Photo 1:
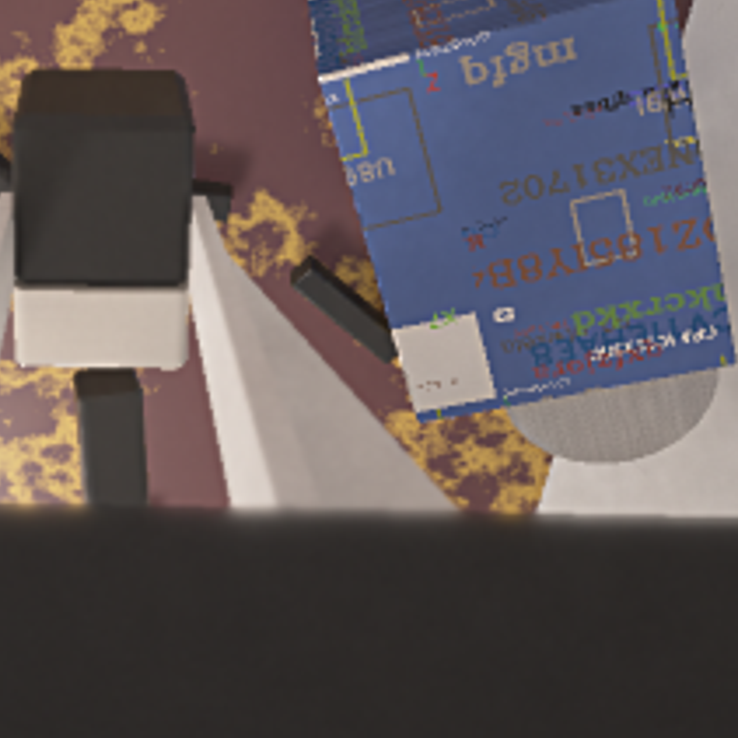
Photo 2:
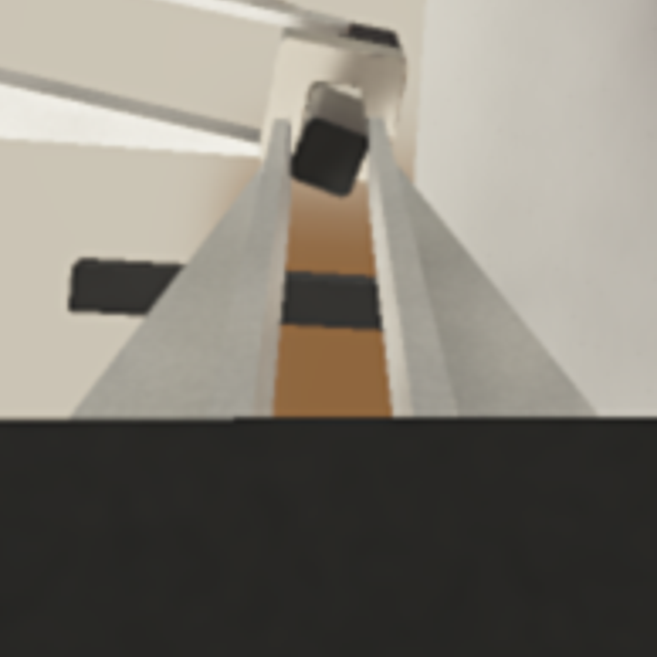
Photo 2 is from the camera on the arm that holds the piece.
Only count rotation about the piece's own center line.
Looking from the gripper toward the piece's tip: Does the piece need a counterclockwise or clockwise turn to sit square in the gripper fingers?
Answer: Counterclockwise
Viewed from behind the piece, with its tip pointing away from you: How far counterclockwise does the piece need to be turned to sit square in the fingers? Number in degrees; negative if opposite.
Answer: 22
